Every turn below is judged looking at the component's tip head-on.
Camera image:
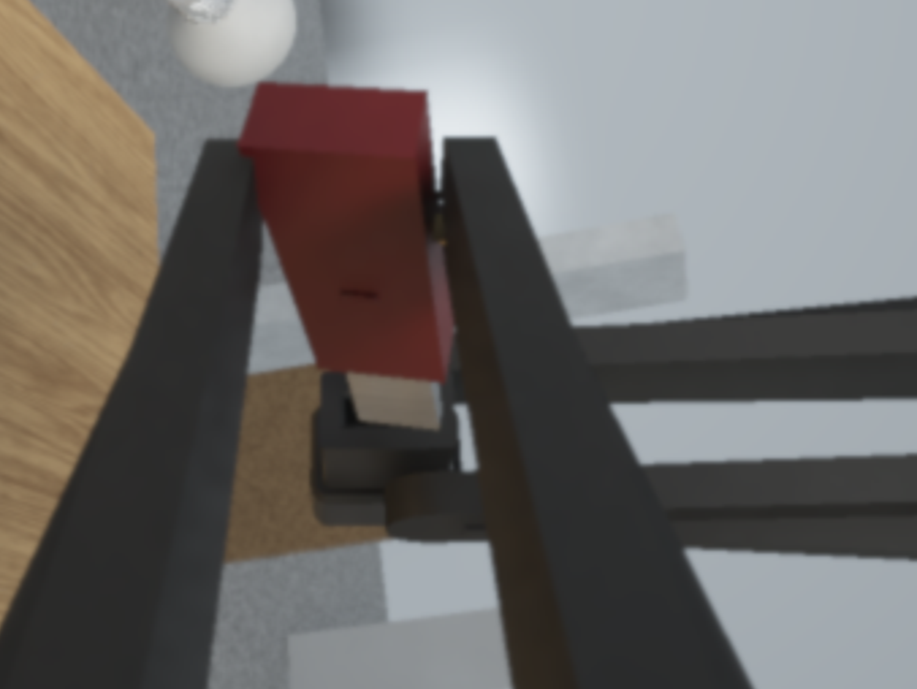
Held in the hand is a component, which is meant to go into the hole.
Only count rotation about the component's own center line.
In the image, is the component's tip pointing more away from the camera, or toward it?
away

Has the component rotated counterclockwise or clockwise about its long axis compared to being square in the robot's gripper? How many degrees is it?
12° counterclockwise

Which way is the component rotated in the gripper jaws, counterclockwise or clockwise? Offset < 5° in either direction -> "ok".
counterclockwise
